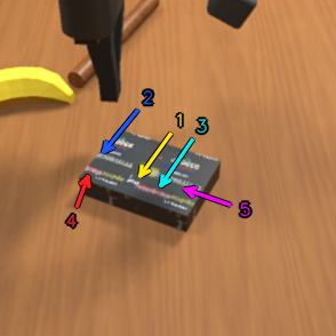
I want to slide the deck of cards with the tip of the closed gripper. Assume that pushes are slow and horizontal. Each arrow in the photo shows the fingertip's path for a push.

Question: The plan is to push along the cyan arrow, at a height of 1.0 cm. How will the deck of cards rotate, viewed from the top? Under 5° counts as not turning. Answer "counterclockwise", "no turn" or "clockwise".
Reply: clockwise
